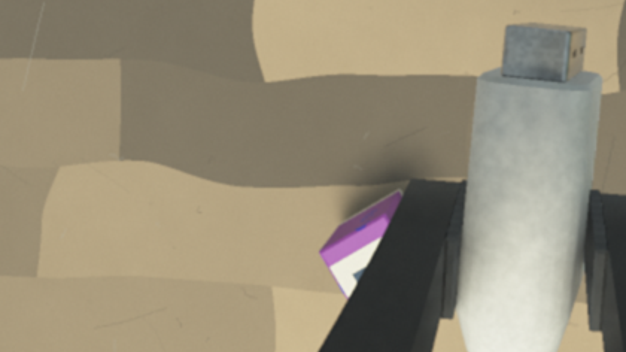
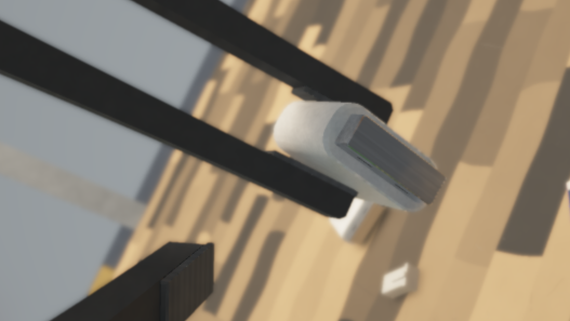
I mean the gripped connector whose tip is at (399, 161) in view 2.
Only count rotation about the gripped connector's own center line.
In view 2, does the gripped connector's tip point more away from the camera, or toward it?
toward

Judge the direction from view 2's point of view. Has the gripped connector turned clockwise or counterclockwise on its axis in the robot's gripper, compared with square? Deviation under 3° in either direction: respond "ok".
clockwise

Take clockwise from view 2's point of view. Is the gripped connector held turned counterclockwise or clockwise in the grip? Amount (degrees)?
clockwise, 6°

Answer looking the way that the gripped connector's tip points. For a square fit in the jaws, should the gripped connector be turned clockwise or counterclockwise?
clockwise

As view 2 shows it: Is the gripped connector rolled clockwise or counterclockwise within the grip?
clockwise
